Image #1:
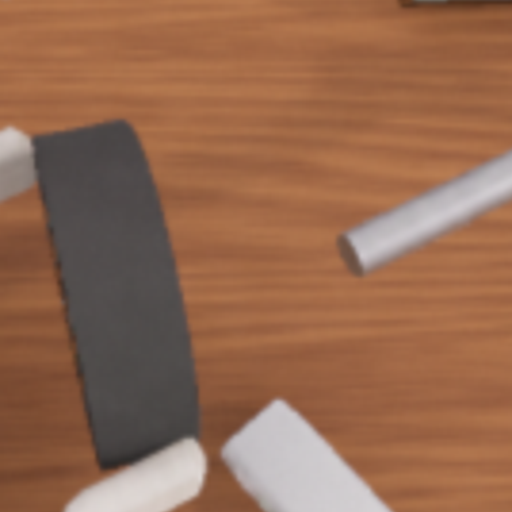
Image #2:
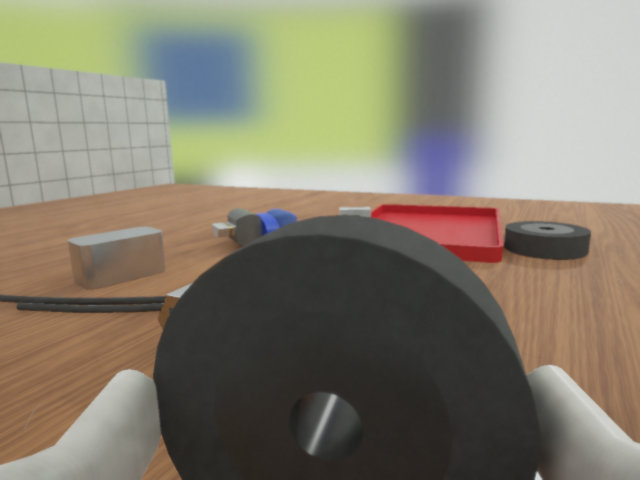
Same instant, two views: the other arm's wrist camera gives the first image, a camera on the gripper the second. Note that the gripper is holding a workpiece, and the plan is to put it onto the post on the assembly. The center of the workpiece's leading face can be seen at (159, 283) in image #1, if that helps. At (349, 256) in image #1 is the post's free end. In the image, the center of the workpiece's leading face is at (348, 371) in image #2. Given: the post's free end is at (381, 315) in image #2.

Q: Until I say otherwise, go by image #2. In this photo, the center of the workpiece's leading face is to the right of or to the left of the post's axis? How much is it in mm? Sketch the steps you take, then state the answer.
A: Leading end at (348, 371), post at (381, 315)
Gap along the axis ≈ 31.4 mm
Pushed straight on, it lands at (342, 303)
Its miss has a component of 36.4 px left
Scale that way ≈ 4.22 px/mm
Offset = 36.4 / 4.22 = 8.6 mm
So: 8.6 mm left
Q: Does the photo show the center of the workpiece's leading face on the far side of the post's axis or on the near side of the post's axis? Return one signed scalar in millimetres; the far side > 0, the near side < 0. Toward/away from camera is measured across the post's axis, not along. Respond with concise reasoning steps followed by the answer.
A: Image #2: leading end at (348, 371), post at (381, 315)
Image #1: leading end at (159, 283), post at (349, 256)
Let g be the gap along the axis, d the offset away from image #2's camera, and s the offset to the right in image #2
s ≈ -8.6 mm
In image #2 it looks 7.5 mm out along the axis: 0.4 g + 0.91 d + 0.09 s = 7.5
In image #1 it looks 29.4 mm out along the axis: 0.94 g + 0.31 d - 0.17 s = 29.4
Solving: g = 31.3 mm, d = -4.6 mm
So: -4.6
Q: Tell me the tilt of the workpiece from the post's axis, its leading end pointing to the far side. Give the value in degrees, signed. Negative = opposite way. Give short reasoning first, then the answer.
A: Leading end at (348, 371)
10 mm back along its center line: (334, 403)
If it were straight, that would be at (351, 405)
The difference has a component of 3.1 px to the near side
At about 5.98 px/mm, that's 3.1 / 5.98 = 0.5 mm
Its rear end leans asin(0.5 / 10) = 3° that way, so its leading end points to the far side
So: +3
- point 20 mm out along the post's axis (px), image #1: (247, 307)
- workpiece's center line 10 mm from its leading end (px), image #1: (99, 296)
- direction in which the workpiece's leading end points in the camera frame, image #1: [0.97, -0.20, 0.14]
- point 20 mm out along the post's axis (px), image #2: (393, 355)
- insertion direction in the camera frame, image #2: [0.02, -0.23, 0.97]
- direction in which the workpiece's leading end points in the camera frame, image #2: [0.26, -0.22, 0.94]
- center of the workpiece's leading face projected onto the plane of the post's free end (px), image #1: (323, 203)
